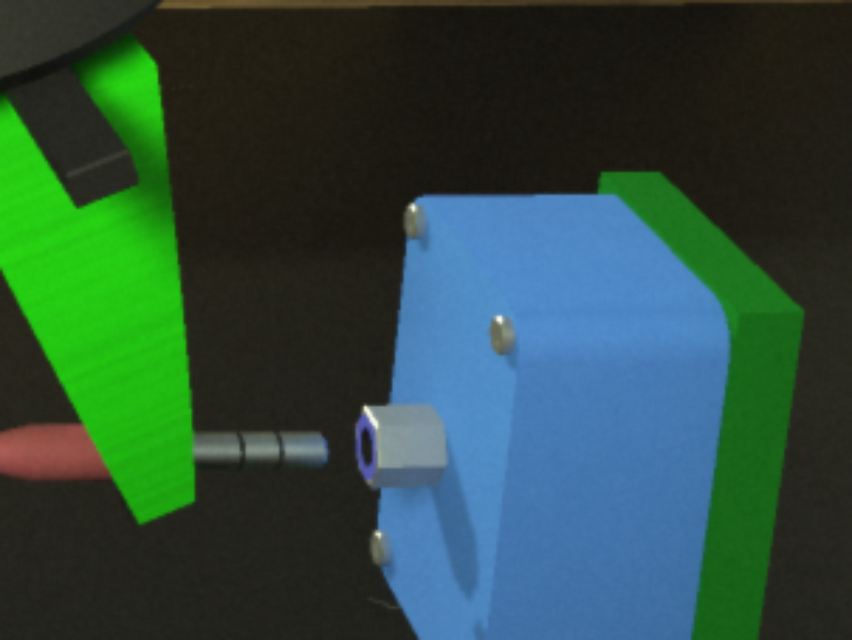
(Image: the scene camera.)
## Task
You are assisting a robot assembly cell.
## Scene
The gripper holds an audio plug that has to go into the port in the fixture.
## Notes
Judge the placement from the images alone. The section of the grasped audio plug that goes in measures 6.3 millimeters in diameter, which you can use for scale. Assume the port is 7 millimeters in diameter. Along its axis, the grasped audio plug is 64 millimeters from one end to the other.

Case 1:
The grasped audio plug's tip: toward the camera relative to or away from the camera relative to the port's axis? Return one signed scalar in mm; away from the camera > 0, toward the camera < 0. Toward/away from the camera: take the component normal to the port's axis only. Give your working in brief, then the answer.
Leading end at (323, 450), port at (366, 447)
Gap along the axis ≈ 7.4 mm
Pushed straight in, it lands at (361, 449)
Its miss has a component of 5.3 px away from the camera
Scale that way ≈ 1.7 px/mm
Offset = 5.3 / 1.7 = 3.1 mm
Answer: +3.1
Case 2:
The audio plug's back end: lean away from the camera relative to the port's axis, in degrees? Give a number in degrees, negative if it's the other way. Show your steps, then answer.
If it were straight, the audio plug would be seen about 73° from end-on
It's seen about 67° from end-on
Its back end leans 73 - 67 = 6° toward the camera, so its leading end points away from the camera
Answer: -6
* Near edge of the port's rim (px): (372, 446)
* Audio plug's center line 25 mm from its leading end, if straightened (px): (191, 454)
